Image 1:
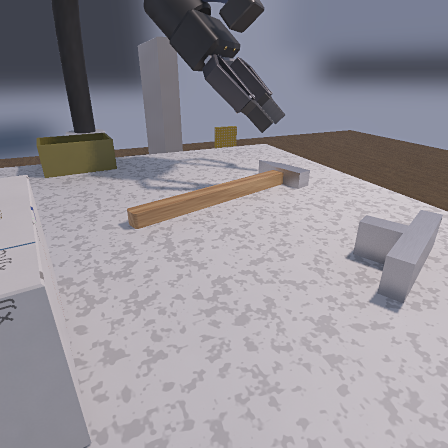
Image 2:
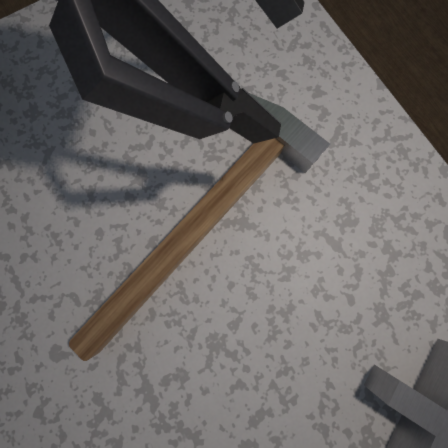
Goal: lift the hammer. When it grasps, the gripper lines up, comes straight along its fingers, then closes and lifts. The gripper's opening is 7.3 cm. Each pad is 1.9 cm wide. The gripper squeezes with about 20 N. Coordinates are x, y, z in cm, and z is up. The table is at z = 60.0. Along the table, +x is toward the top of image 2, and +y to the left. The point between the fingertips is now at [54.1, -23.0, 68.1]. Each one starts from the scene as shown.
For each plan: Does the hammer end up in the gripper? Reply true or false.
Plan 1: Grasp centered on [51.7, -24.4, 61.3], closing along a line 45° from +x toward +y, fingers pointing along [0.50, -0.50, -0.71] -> true
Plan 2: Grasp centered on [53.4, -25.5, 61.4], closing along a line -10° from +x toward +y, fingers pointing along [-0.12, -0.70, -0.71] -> false
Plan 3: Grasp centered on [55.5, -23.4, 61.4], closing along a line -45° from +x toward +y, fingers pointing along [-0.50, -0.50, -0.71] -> true
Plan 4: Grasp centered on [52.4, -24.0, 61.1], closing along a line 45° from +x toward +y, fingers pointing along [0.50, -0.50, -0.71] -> true
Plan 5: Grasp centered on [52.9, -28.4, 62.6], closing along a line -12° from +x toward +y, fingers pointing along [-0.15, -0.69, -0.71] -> false
